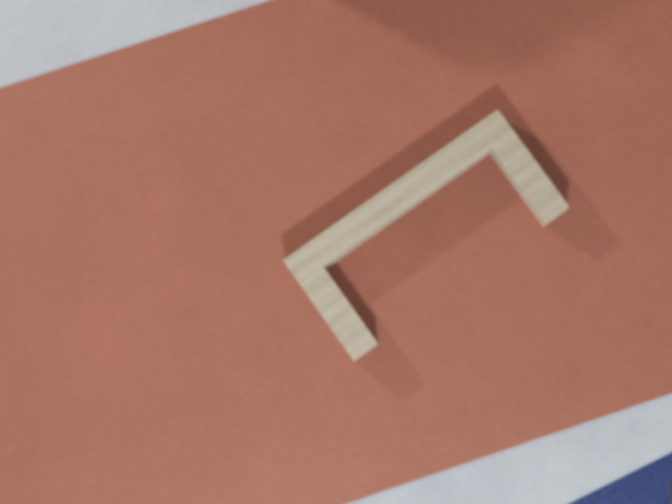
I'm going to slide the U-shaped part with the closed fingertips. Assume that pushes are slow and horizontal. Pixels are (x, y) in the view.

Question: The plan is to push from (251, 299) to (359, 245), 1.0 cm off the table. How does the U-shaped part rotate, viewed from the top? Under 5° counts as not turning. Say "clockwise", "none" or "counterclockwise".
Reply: none
